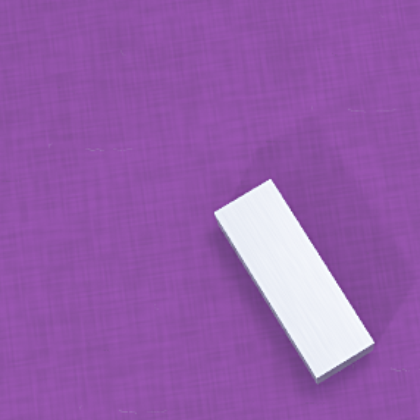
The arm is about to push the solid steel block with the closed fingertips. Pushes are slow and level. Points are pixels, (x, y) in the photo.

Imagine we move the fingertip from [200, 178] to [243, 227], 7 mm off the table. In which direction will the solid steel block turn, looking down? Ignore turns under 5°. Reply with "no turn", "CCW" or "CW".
no turn
